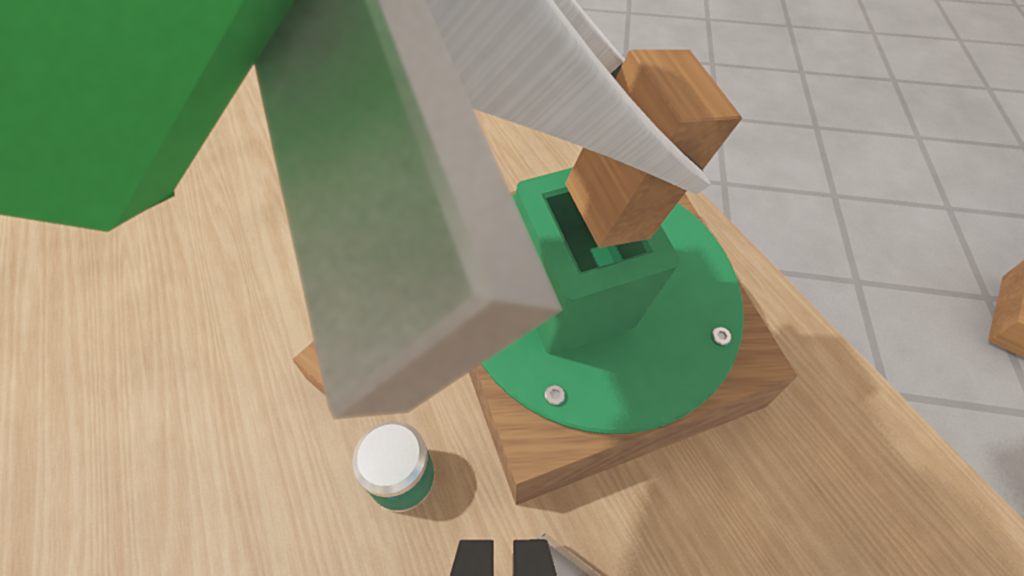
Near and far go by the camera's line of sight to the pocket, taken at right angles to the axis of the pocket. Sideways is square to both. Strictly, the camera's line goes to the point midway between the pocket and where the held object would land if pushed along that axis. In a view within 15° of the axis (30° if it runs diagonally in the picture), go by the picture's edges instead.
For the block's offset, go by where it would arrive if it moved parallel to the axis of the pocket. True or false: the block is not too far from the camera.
False

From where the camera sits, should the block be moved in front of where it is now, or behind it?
in front

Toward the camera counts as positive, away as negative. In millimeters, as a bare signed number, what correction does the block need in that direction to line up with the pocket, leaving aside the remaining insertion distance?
0.9

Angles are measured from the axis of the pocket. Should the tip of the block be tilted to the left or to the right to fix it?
The tip should be tilted to the right.

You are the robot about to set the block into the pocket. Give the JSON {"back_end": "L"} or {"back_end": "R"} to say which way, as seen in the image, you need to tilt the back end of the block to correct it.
{"back_end": "L"}

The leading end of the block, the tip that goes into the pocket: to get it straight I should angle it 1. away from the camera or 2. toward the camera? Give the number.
1

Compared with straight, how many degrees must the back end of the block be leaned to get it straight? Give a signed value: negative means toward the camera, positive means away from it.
-10°

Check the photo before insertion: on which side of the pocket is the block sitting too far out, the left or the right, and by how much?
The right, 1.9 mm
